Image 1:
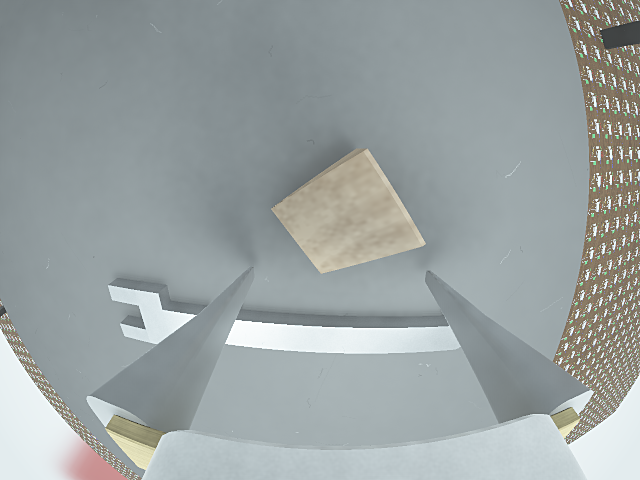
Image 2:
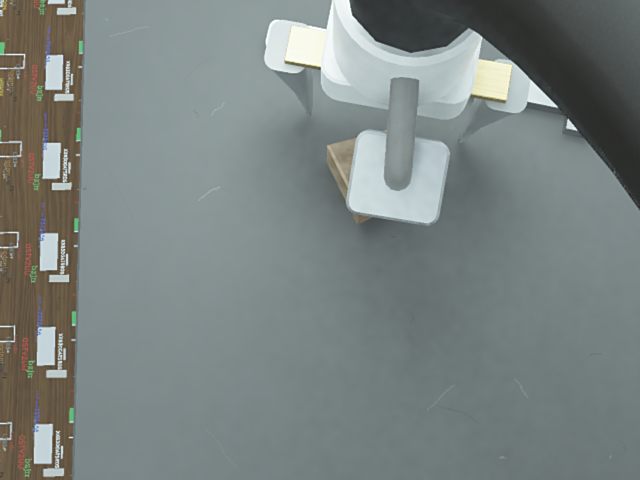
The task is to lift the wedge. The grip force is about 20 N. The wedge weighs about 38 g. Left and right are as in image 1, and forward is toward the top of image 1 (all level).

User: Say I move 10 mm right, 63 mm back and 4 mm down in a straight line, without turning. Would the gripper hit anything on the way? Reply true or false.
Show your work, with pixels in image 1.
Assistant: Path of the gripper's tip: [341, 275] to [352, 352]
Height above the table: 10 mm to 5 mm
After 30 mm, a finger hits the wrench at [262, 322].
Answer: true
